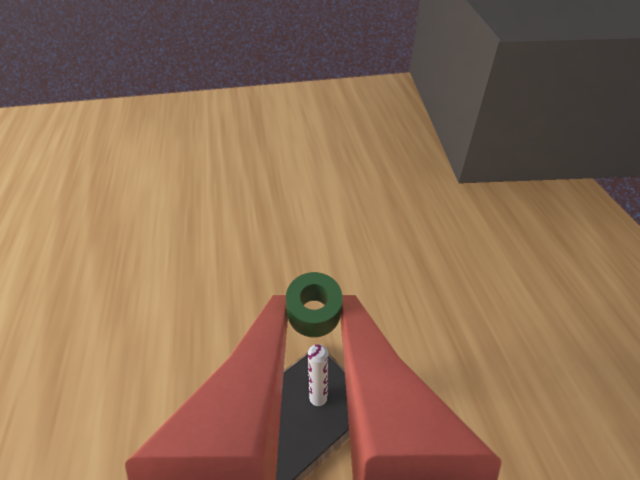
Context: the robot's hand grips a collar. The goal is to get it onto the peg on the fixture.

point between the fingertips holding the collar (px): [314, 302]
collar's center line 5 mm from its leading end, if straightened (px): [313, 301]
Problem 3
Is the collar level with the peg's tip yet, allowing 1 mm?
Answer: no
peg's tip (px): [318, 351]
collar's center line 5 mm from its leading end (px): [314, 304]
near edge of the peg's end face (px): [318, 357]
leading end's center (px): [314, 312]
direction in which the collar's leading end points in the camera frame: [-0.01, 0.57, 0.82]
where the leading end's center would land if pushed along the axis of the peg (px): [314, 351]
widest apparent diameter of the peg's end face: 14 px
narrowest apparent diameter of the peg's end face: 12 px
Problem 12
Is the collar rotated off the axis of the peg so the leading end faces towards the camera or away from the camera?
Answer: away
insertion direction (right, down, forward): [0.00, 0.70, 0.72]
